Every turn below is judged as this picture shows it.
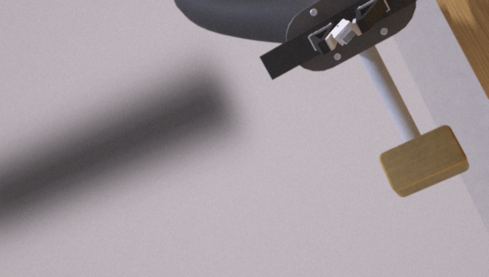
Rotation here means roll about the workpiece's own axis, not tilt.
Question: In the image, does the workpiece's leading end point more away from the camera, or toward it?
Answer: Toward
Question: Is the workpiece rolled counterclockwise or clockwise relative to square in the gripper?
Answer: Counterclockwise
